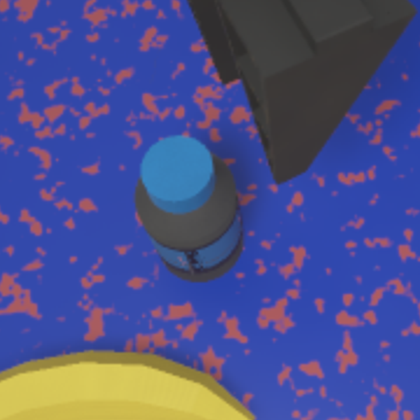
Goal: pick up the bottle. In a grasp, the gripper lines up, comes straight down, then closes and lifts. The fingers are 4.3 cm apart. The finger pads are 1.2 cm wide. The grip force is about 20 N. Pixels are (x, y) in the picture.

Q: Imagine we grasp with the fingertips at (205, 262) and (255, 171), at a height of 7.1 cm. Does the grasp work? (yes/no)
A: no
